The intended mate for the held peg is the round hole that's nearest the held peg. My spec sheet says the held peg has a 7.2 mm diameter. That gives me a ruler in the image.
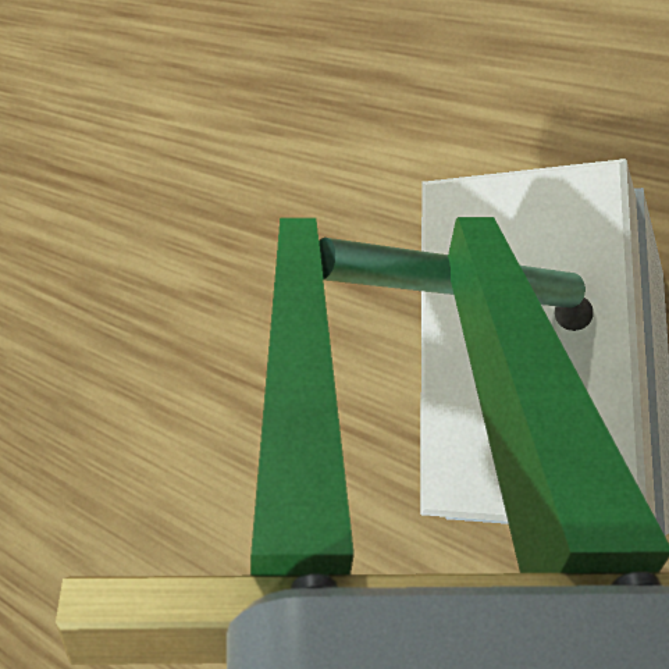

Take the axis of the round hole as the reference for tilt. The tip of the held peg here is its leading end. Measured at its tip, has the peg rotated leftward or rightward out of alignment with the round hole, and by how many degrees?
Rightward, 32°
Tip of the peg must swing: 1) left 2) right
1
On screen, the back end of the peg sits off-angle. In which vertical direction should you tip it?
Up
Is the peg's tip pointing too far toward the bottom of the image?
No
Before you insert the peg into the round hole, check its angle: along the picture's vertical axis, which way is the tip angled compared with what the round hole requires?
Up
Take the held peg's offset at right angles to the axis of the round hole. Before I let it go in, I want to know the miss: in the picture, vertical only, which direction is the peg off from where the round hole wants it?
Up
